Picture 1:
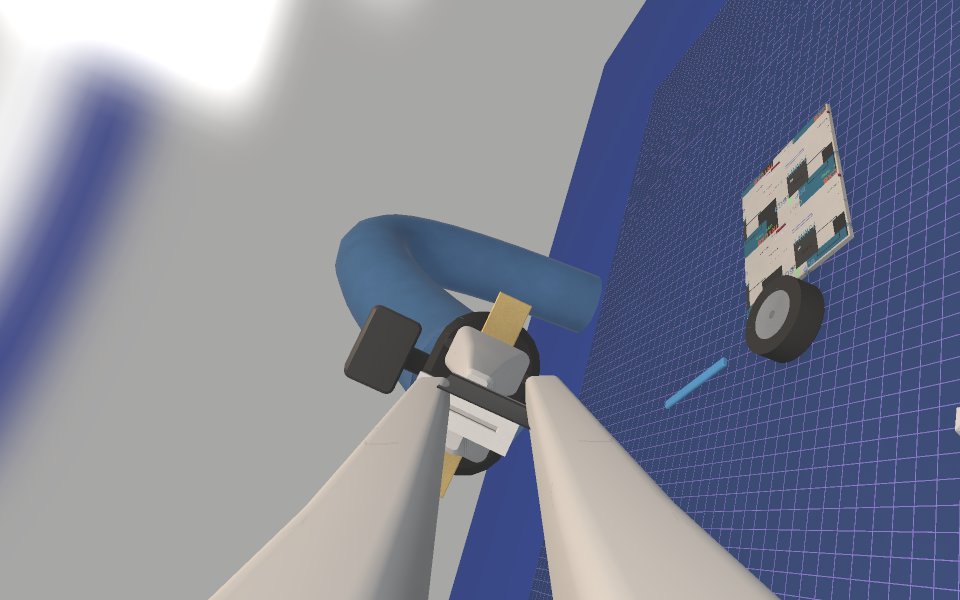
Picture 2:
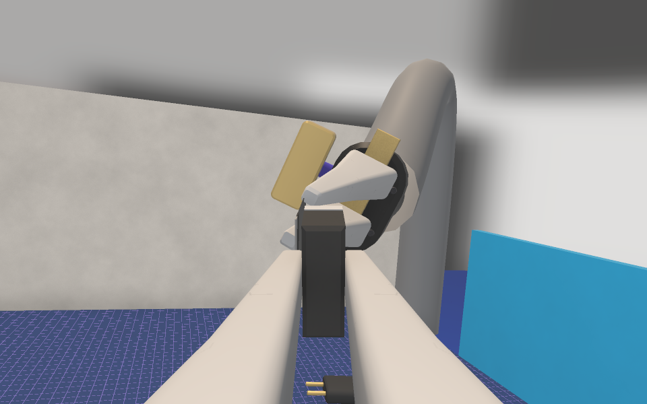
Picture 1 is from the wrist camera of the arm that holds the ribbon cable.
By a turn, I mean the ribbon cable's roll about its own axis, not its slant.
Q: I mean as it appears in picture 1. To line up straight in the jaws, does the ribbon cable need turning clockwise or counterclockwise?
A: Counterclockwise

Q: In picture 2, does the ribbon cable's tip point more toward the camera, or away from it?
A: Toward

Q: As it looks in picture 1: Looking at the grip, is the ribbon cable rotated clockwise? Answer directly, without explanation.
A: Yes

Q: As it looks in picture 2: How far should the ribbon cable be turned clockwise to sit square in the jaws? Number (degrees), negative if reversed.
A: 24.8
